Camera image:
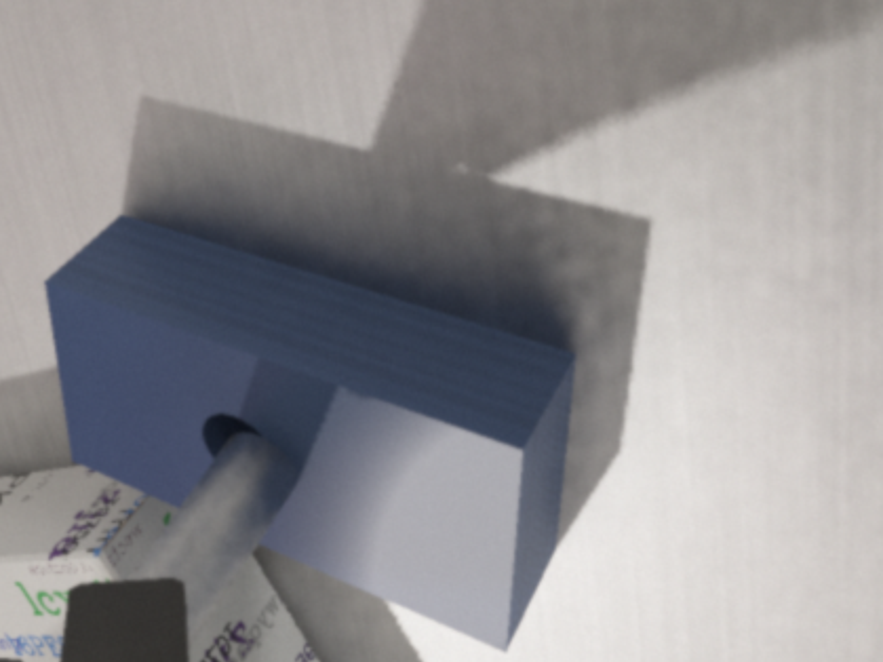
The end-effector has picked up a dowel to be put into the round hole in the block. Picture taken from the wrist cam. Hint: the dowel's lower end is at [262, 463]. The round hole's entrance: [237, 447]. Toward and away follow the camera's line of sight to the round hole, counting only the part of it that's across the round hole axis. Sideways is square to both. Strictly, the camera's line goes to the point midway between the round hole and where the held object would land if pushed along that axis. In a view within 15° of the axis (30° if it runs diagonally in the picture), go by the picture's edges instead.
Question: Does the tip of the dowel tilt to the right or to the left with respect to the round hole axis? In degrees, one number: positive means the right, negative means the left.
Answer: -3

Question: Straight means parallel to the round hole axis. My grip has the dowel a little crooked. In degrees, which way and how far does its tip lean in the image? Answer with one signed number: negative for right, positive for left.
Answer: 3°

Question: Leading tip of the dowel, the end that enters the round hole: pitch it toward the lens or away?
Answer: Away

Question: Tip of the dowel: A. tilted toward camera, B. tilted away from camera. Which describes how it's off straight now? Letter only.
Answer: A

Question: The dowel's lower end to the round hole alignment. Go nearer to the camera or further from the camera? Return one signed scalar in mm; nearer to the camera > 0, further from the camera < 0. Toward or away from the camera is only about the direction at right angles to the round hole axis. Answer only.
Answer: -1

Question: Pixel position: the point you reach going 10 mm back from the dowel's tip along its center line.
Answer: [211, 535]

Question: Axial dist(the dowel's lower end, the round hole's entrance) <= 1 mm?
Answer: Yes

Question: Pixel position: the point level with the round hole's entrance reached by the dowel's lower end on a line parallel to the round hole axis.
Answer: [264, 459]
